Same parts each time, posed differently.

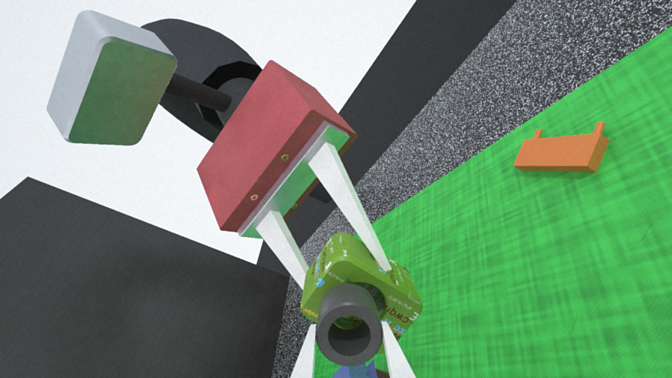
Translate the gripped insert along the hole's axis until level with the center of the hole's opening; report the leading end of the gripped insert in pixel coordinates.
(347,303)

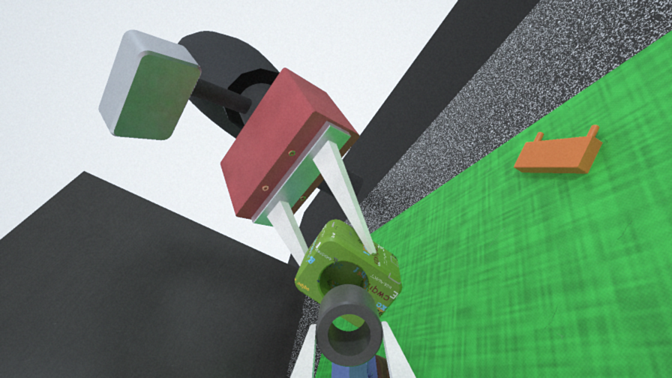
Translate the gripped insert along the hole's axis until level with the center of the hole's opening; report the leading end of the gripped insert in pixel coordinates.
(351,280)
